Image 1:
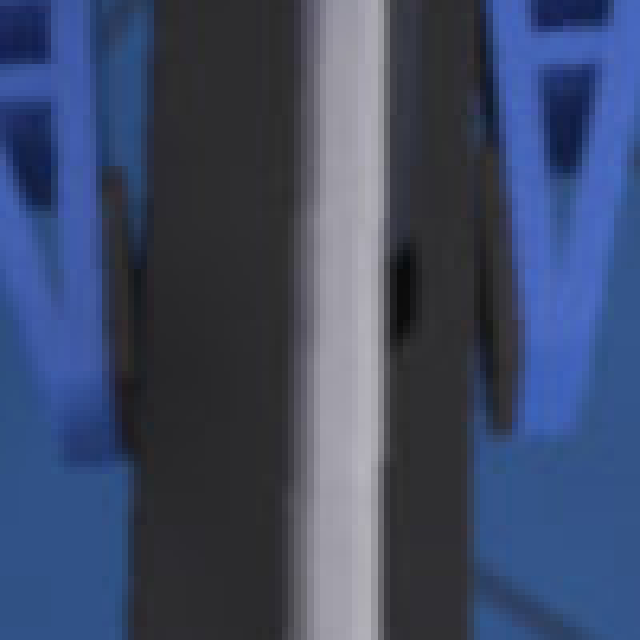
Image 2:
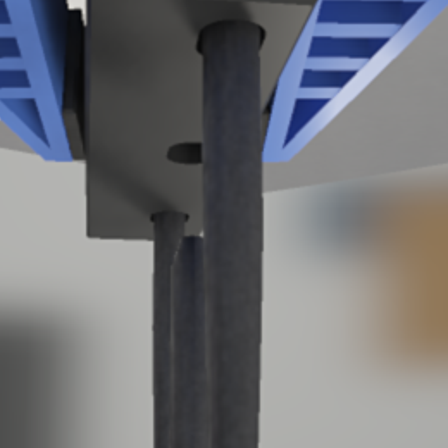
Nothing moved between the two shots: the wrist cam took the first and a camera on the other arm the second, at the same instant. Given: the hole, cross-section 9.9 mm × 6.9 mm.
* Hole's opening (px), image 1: [365, 286]
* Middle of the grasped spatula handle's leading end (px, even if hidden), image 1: [365, 220]
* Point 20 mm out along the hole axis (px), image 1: [364, 190]
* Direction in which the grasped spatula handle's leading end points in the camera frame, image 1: [-0.03, 0.48, 0.88]
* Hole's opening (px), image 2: [191, 153]
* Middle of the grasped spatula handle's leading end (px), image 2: [191, 239]
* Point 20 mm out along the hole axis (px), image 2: [191, 293]
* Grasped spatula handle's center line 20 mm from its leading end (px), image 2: [191, 386]
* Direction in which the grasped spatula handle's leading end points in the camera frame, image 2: [0.01, -0.93, 0.36]
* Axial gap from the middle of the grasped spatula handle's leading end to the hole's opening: 13 mm
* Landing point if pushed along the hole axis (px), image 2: [192, 152]
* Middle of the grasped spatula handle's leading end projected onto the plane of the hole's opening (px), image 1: [365, 279]
